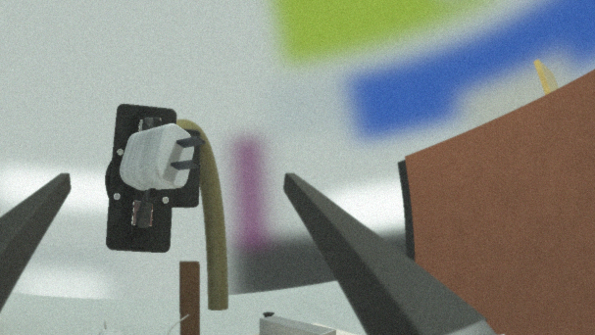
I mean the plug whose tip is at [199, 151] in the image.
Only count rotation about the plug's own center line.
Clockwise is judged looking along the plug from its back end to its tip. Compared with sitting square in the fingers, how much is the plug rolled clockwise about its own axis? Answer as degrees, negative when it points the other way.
-14

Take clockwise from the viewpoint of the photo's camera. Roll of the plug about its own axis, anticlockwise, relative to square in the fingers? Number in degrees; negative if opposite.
-14
